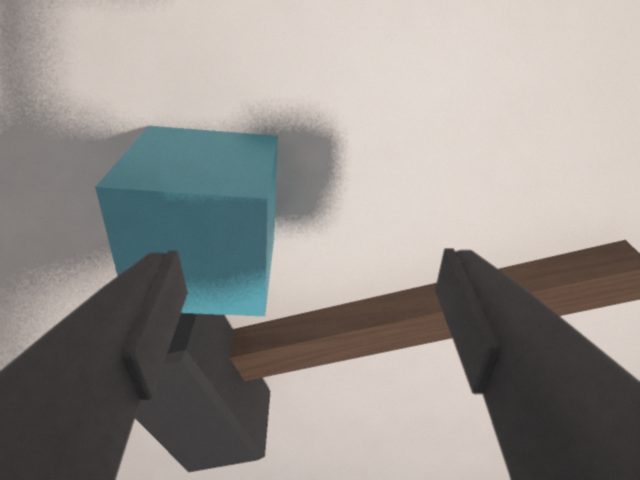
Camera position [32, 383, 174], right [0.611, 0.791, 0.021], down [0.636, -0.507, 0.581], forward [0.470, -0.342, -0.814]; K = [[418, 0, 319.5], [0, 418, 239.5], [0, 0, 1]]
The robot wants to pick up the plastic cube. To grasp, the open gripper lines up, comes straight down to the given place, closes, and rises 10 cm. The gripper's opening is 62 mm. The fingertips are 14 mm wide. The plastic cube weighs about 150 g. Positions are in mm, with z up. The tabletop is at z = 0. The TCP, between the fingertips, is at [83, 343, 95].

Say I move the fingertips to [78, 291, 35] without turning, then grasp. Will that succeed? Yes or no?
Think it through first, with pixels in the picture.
Open fingertips: [122, 228] and [278, 227]
Their height above the table: 35 mm
Way in: clear.
The fingers overlap it by 20 mm from their tips.
Width at the pads: 55 mm
Once gripped, the pads press on it about 5° from head-on.
Weight: about 150 g
Center of mass: [205, 218], 1 mm horizontally from the middle of where it's gripped
The pads can hold that.
Answer: Yes
